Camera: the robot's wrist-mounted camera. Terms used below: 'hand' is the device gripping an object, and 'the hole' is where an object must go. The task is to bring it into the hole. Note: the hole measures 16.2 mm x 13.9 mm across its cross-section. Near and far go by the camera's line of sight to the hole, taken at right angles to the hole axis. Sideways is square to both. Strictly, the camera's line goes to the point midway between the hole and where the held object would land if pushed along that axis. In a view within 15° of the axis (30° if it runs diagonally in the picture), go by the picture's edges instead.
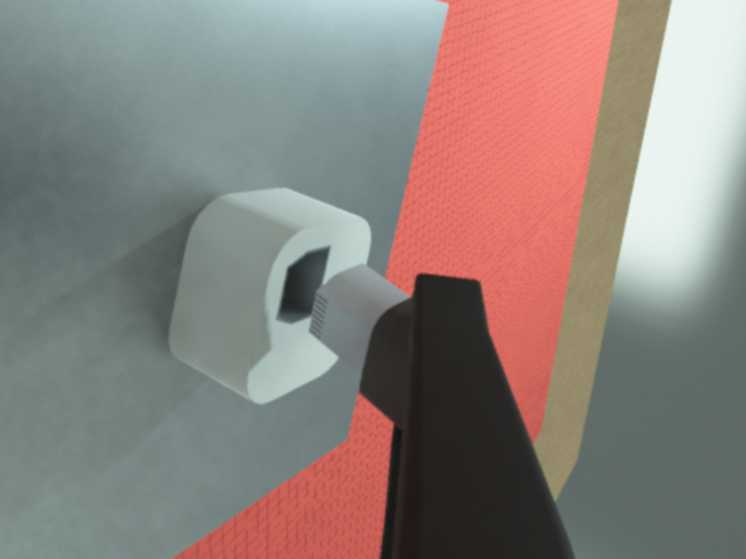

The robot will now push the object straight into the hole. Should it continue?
No. Tilt the object's rear end 11° up in the image and 4° farther from the camera, pivoting on its tip. Twist it 12° clockwise, as seen from its rear end. Then guide it straight in.
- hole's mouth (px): [303, 286]
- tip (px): [334, 300]
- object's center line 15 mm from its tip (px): [382, 337]
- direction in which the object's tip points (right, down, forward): [-0.74, -0.39, 0.54]
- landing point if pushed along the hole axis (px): [303, 286]
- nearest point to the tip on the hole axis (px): [334, 300]
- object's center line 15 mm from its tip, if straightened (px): [390, 326]
